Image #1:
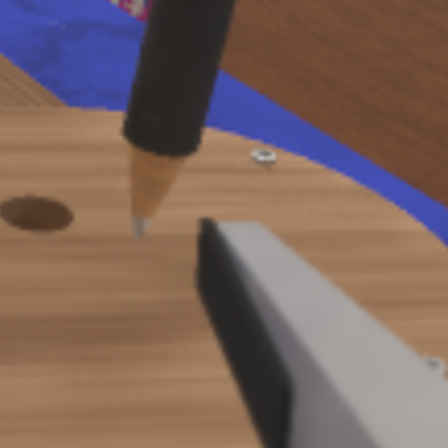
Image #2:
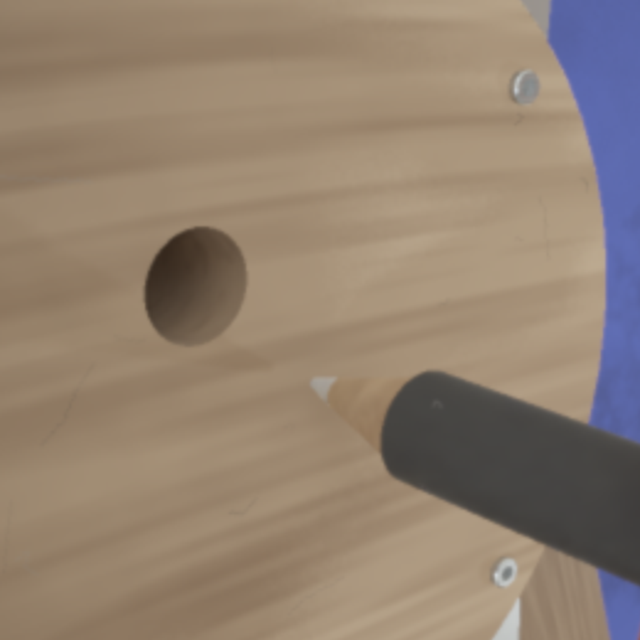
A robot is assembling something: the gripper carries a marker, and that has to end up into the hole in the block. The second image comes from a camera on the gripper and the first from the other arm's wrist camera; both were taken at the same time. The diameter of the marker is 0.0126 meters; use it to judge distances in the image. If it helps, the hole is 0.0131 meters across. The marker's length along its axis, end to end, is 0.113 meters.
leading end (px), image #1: (136, 237)
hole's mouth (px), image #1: (35, 213)
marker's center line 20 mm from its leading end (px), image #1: (162, 129)
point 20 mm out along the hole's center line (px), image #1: (47, 107)
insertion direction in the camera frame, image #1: [-0.07, 0.90, 0.42]
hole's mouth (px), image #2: (196, 286)
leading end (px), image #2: (314, 383)
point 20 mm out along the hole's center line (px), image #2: (298, 322)
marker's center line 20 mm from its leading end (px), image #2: (433, 431)
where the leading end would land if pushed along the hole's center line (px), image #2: (301, 378)
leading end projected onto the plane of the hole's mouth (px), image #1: (135, 250)
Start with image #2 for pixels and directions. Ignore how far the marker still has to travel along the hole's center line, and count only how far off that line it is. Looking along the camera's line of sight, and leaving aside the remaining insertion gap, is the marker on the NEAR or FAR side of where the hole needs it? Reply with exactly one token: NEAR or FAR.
FAR
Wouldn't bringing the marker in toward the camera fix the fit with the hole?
Yes
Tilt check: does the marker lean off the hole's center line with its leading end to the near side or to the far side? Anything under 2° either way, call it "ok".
near side
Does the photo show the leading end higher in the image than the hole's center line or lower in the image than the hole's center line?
lower
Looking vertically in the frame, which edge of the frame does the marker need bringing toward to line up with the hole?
The top edge
